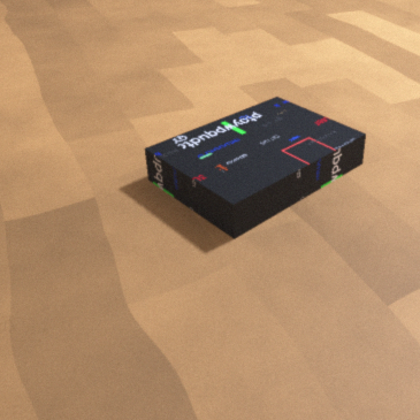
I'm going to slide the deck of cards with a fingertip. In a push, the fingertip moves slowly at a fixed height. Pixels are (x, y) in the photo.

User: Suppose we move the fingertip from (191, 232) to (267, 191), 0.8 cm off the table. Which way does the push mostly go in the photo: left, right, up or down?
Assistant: right

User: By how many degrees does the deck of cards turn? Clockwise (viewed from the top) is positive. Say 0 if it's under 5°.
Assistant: -18
